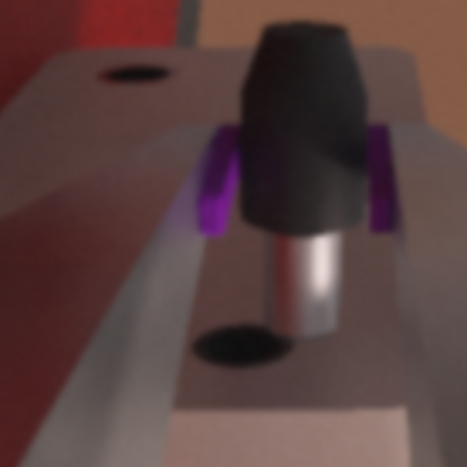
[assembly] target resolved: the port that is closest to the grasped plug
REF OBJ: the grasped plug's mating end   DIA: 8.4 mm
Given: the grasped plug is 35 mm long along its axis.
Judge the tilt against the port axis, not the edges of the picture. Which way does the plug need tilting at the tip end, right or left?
Right
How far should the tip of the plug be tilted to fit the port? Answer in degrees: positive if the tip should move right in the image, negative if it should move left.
+2.2°
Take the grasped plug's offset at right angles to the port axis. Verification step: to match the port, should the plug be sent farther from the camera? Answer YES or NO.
YES
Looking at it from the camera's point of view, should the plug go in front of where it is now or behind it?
behind
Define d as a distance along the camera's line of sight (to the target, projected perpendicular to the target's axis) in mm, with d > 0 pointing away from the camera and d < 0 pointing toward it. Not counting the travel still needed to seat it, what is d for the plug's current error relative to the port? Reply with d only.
-4.8
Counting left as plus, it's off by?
-6.8 mm
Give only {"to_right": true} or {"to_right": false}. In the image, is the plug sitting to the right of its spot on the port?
{"to_right": true}
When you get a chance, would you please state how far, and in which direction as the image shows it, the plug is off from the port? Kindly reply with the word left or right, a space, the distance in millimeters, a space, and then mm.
right 6.8 mm
